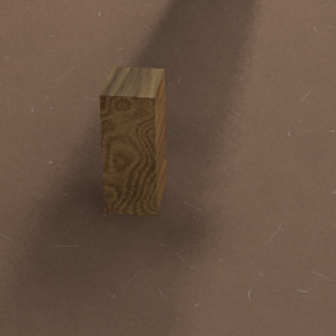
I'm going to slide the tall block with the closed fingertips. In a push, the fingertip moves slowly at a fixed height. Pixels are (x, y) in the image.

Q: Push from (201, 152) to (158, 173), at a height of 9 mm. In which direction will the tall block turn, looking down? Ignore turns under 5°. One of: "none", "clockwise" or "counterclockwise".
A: none
